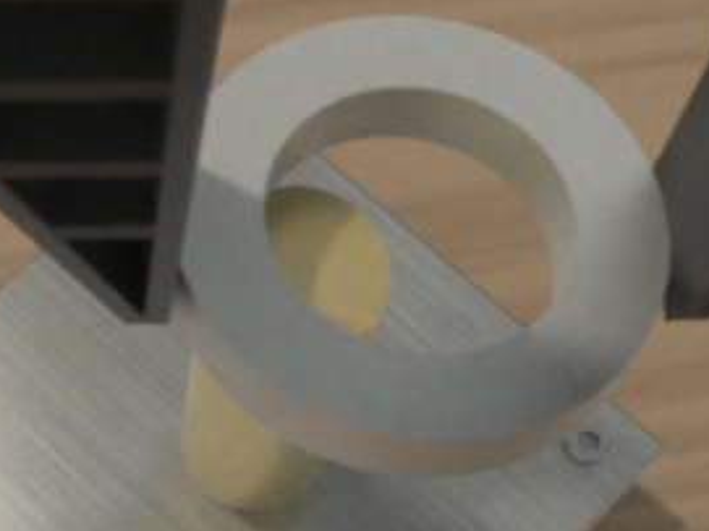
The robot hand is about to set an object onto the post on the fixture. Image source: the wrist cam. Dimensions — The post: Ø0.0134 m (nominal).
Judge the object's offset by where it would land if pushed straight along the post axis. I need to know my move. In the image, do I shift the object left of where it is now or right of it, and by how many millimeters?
Left of it, 6.9 mm

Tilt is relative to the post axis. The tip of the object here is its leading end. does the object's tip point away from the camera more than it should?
no

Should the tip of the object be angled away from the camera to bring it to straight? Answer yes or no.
yes

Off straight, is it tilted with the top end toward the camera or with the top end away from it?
Top away
